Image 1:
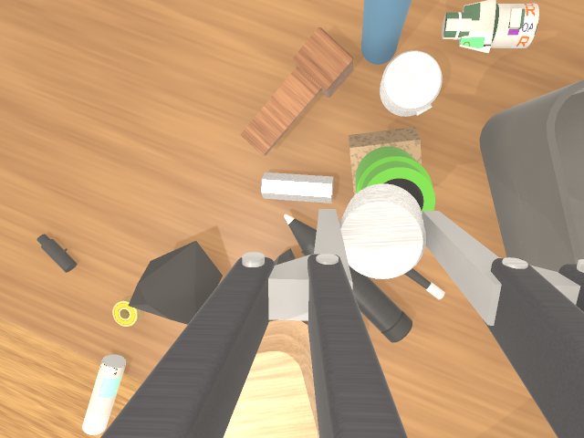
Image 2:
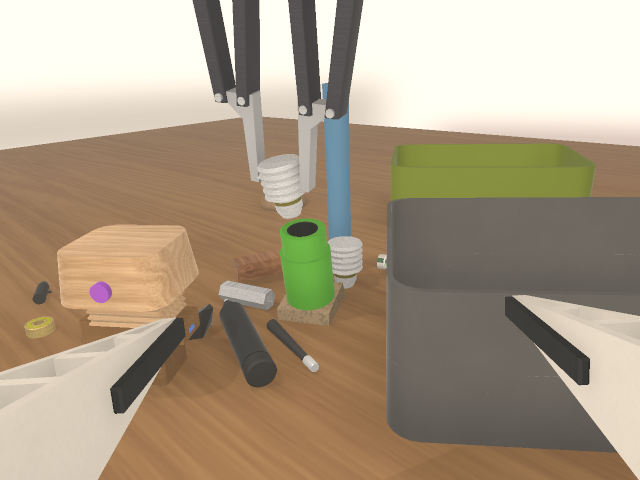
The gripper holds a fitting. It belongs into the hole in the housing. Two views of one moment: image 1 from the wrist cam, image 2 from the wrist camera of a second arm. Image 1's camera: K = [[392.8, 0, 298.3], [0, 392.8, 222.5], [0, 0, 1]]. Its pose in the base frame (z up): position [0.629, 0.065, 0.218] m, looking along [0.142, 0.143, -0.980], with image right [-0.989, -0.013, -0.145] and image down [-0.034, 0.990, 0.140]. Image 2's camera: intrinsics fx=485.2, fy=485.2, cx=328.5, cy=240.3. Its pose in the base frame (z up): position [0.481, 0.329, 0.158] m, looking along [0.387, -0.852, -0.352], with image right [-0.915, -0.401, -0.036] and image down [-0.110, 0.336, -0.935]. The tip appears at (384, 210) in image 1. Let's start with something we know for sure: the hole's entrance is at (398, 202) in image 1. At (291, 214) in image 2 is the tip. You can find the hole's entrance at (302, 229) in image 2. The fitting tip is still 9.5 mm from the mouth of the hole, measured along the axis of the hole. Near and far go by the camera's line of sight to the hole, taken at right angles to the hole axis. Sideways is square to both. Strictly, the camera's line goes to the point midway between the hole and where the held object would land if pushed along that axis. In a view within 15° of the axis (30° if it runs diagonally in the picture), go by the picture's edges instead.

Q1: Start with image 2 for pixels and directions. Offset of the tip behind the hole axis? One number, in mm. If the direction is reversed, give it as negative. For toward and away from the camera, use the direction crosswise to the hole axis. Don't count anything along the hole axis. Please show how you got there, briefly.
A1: Image 2: tip at (291, 214), hole at (302, 229)
Image 1: tip at (384, 210), hole at (398, 202)
Let g be the gap along the axis, d the offset away from image 2's camera, and s the offset to the right in image 2
s ≈ -5.6 mm
In image 2 it looks 9.6 mm out along the axis: 0.88 g + 0.47 d = 9.6
In image 1 it looks 0.5 mm out along the axis: 0.28 g - 0.96 d - 0.05 s = 0.5
Solving: g = 9.5 mm, d = 2.6 mm
Final answer: 2.6
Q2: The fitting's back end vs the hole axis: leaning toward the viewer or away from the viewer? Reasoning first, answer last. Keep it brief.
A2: If it were straight, the fitting would be seen about 64° from end-on
It's seen about 67° from end-on
Its back end leans 67 - 64 = 3° away from the viewer, so its tip points toward the viewer
Final answer: Away
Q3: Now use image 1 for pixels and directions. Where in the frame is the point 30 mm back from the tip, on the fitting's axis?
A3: (380, 236)
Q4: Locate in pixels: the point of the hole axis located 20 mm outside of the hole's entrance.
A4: (404, 217)
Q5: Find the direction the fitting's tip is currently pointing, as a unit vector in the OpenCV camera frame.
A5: [0.24, -0.30, 0.93]
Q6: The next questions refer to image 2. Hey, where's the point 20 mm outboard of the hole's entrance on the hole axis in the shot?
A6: (298, 199)
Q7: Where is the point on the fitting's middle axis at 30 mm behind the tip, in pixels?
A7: (280, 168)
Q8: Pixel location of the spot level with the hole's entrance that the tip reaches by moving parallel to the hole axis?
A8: (293, 228)
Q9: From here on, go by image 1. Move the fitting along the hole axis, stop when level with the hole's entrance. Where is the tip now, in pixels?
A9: (382, 203)
